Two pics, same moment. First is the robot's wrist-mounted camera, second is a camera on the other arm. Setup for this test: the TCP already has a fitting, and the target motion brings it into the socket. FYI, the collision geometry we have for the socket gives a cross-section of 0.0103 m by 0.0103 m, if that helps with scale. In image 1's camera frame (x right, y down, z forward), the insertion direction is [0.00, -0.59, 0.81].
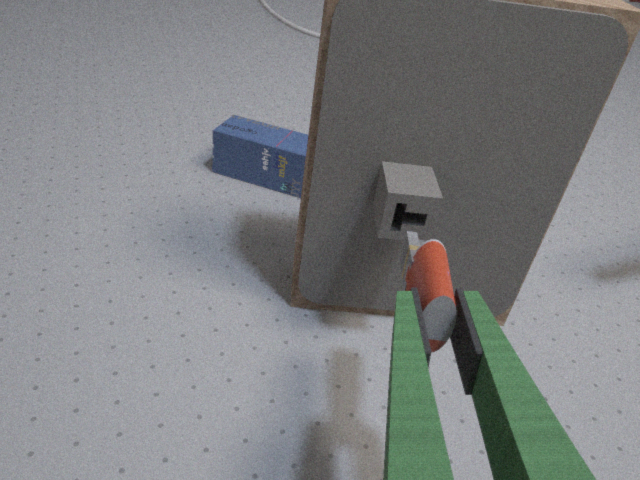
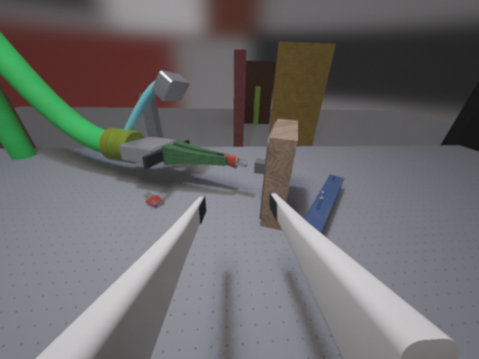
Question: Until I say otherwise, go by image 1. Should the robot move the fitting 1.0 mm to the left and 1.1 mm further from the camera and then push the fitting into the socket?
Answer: Not yet. That move goes the wrong way. Swing the fitting's tail end 7° further from the camera, pivoting on its tip. Shift the fitting 1.0 mm to the left and 1.1 mm nearer to the camera. Then guide it straight in.
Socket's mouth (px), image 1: (409, 218)
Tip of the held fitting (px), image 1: (419, 244)
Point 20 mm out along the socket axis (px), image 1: (419, 258)
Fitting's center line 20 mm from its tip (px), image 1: (427, 284)
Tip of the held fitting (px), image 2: (246, 165)
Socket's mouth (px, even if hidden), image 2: (255, 165)
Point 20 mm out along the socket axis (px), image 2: (242, 163)
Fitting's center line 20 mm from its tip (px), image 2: (234, 161)
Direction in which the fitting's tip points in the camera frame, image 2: [0.94, 0.27, -0.22]
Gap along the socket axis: 12.5 mm
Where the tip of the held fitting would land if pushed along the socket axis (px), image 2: (255, 166)
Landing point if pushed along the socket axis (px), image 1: (413, 220)
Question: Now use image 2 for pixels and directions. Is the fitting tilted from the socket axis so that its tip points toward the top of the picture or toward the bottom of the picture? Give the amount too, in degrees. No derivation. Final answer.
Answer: Down, 7°
